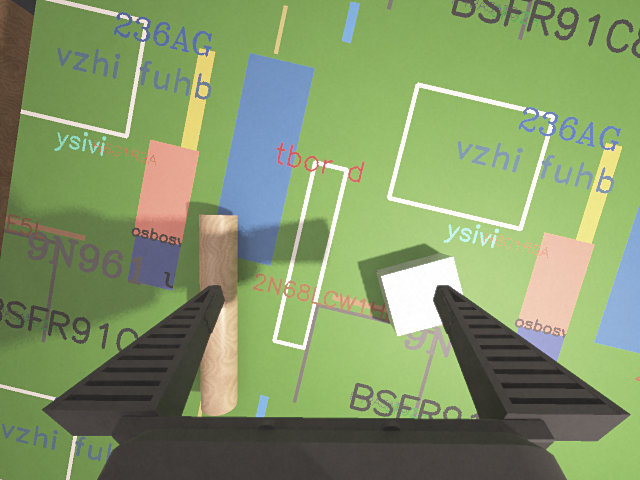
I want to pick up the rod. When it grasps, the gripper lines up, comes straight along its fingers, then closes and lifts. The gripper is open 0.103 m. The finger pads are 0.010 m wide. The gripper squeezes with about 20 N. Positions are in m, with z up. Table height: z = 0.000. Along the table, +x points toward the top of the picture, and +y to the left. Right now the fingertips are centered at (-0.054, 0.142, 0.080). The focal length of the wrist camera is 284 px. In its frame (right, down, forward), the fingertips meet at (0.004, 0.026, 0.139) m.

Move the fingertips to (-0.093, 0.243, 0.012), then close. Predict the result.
It's held firmly, and lifts cleanly.

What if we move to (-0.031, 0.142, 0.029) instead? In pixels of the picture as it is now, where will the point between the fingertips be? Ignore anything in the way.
(327, 238)

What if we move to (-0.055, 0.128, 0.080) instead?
(356, 294)

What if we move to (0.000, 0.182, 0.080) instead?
(245, 180)

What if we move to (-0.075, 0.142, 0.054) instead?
(327, 316)
